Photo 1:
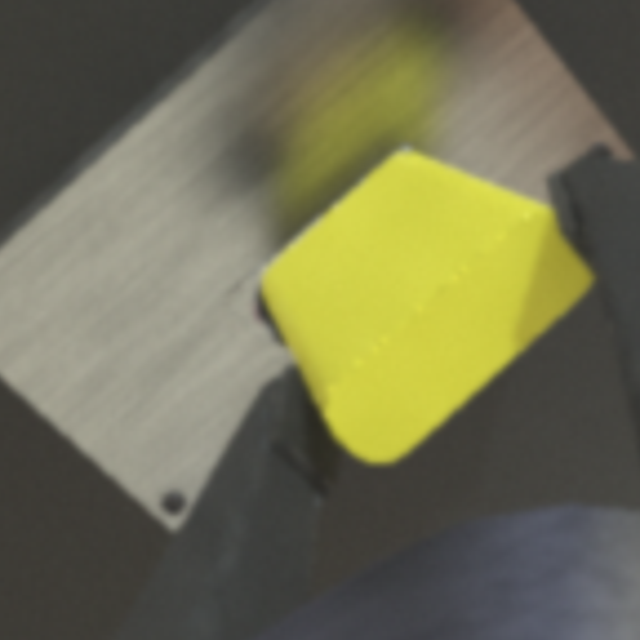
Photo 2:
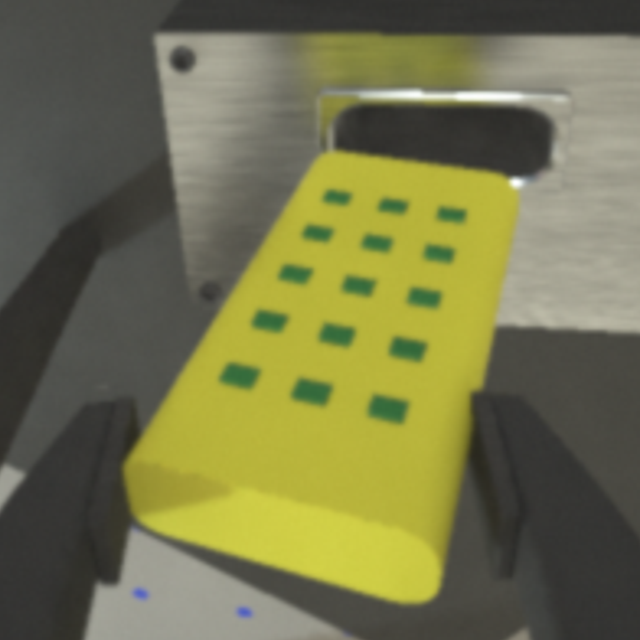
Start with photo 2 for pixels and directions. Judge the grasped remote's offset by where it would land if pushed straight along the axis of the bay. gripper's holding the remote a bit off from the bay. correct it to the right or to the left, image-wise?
to the right
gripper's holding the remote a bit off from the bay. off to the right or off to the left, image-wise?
to the left
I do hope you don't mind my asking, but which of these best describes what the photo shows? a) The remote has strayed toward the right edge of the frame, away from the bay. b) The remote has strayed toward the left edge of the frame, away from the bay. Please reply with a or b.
b
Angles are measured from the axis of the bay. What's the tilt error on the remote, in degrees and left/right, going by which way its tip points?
11° right
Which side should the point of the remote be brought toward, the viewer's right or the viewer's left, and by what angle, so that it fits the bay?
The viewer's left, 11°
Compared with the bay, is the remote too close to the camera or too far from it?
Too far
